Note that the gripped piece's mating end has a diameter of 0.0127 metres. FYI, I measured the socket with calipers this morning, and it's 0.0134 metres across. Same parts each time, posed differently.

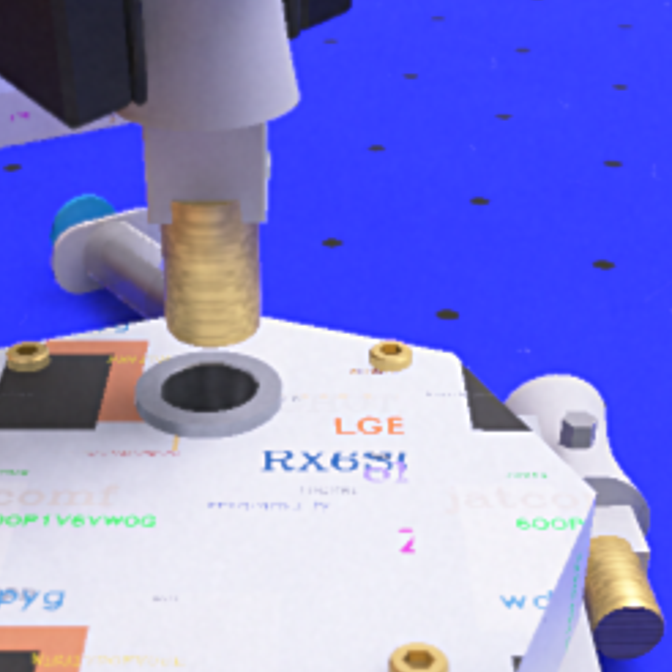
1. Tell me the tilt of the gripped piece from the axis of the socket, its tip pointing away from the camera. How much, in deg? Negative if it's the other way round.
0

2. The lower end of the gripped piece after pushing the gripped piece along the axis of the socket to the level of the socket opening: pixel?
(216, 391)

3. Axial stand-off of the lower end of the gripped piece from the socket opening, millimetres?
10.1 mm

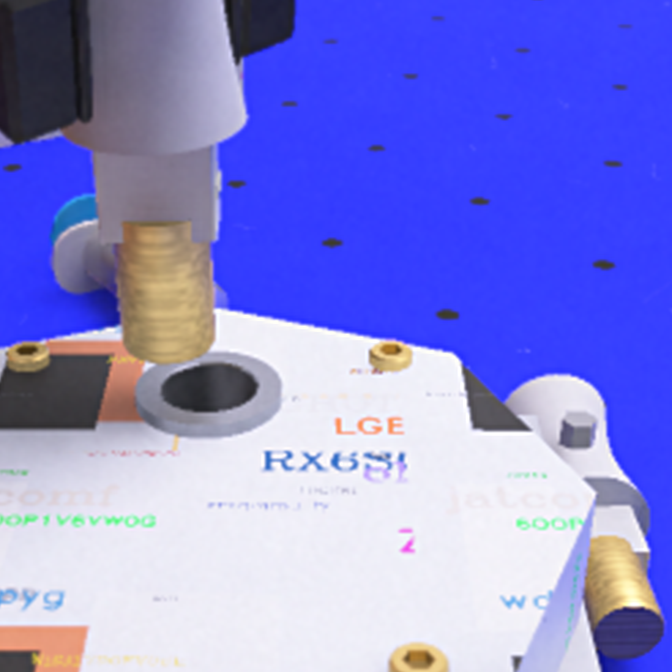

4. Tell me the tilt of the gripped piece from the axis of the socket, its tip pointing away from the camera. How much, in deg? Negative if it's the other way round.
1

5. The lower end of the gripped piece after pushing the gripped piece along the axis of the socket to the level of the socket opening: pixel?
(172, 388)

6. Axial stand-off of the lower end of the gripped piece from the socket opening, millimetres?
7.4 mm

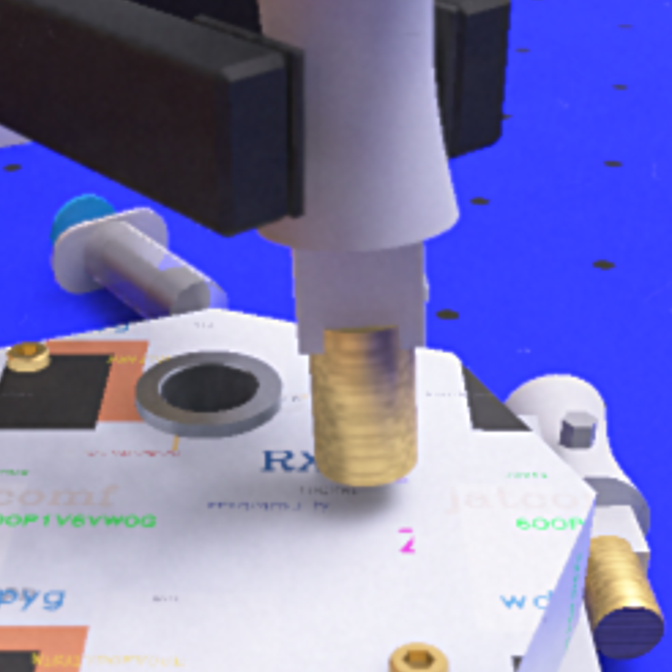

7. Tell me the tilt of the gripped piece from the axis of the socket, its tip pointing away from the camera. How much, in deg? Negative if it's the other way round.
-6

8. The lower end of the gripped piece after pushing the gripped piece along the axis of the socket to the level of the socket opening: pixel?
(366, 476)

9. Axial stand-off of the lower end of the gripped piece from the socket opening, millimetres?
2.0 mm

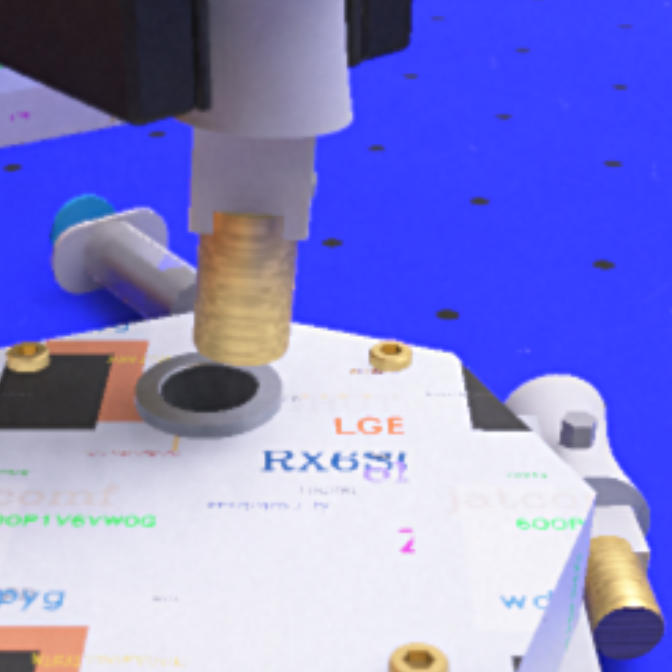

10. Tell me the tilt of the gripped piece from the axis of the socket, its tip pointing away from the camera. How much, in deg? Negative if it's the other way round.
-4

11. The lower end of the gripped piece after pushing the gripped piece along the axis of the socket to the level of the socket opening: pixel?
(242, 406)

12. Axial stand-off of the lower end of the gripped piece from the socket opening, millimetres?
9.2 mm

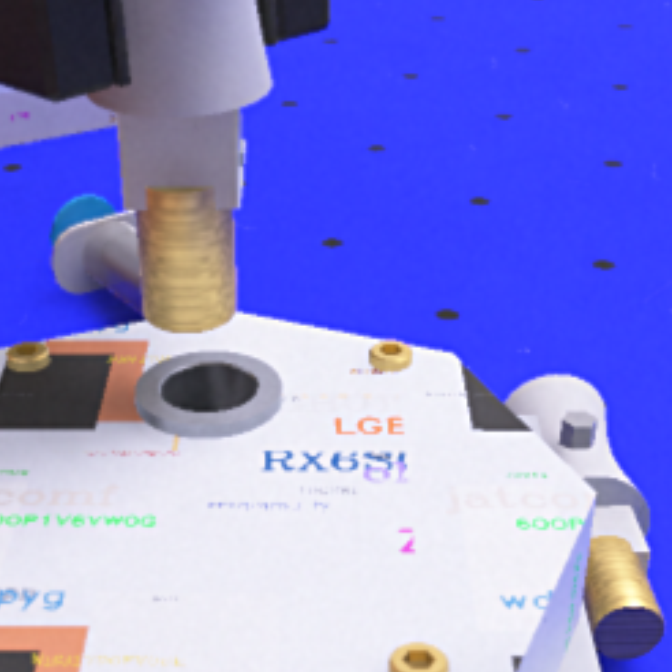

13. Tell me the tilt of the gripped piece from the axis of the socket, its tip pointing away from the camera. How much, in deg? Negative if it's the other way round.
0

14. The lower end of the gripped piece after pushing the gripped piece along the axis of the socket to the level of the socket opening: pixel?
(193, 382)

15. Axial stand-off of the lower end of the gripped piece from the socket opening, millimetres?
10.8 mm

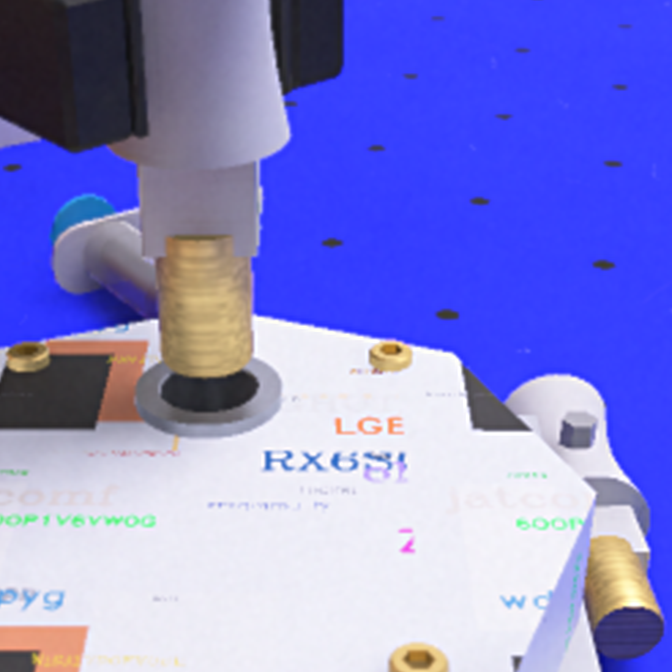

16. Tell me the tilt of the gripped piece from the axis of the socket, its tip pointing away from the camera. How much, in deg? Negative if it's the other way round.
0

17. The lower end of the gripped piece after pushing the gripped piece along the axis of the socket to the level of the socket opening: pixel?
(208, 386)

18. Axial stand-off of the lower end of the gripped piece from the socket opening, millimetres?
4.9 mm

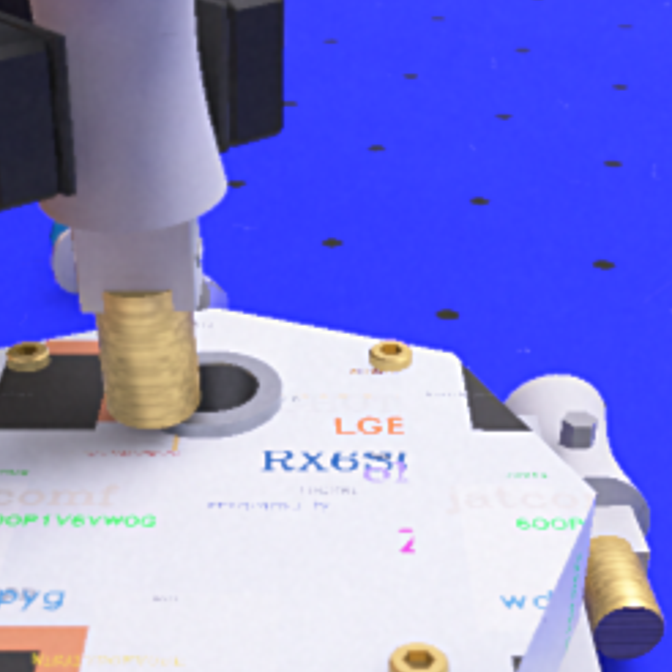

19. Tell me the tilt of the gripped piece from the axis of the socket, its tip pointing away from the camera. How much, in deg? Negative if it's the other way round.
3

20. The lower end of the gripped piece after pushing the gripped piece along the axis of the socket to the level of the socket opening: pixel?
(154, 410)

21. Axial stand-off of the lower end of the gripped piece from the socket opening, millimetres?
1.1 mm

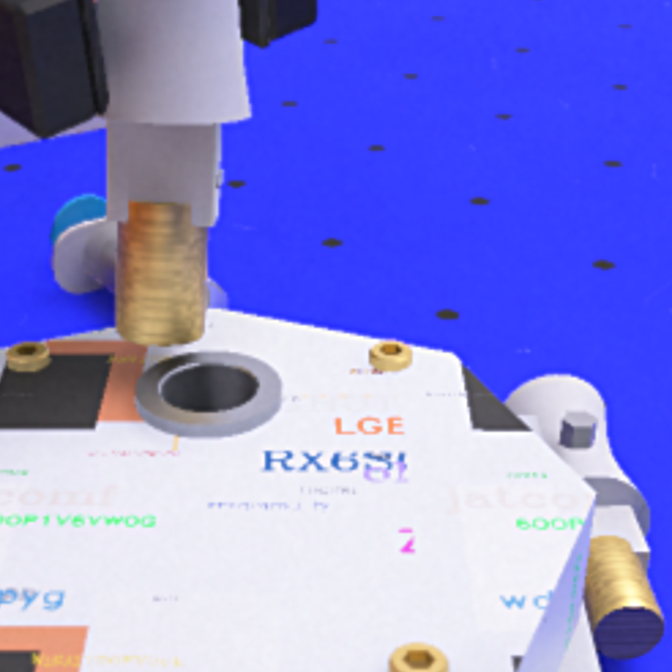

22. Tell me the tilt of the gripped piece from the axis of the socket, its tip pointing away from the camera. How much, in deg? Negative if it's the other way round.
-11

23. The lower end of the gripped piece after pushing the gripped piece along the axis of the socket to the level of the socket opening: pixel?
(161, 354)

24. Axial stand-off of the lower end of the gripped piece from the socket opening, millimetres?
3.4 mm
